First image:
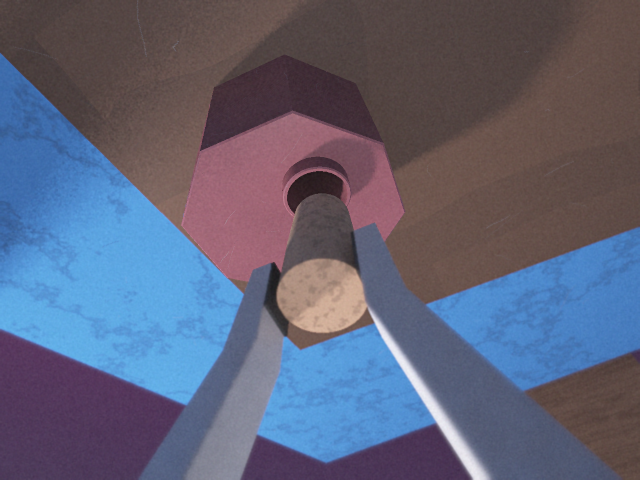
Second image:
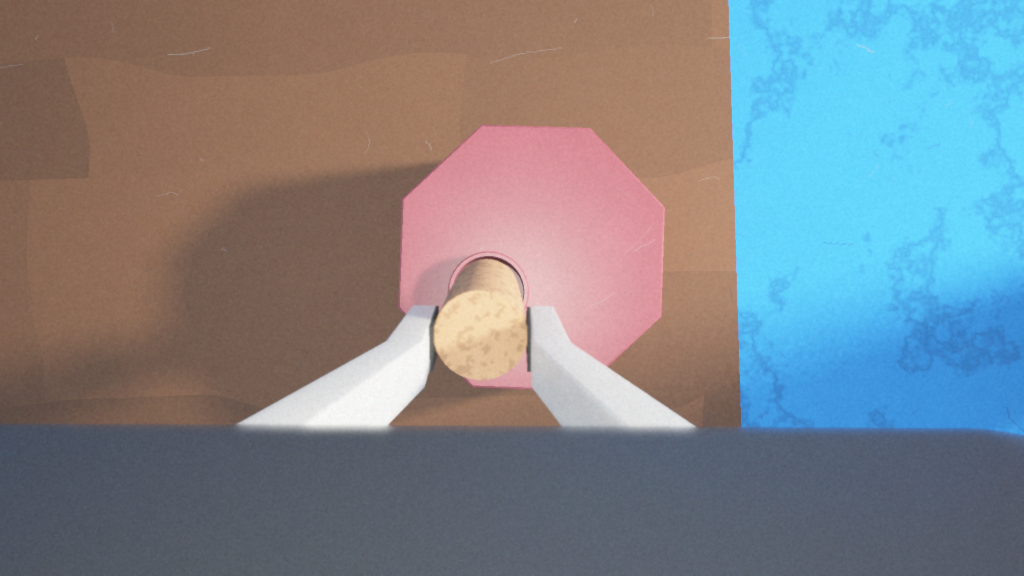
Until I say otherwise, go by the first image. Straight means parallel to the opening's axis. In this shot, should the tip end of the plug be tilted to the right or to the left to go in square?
It should be tilted to the left.

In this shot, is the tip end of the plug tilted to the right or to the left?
It's tilted to the right.

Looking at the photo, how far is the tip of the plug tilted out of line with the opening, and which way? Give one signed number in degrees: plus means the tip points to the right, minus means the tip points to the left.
4.3°

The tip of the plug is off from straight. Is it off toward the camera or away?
away
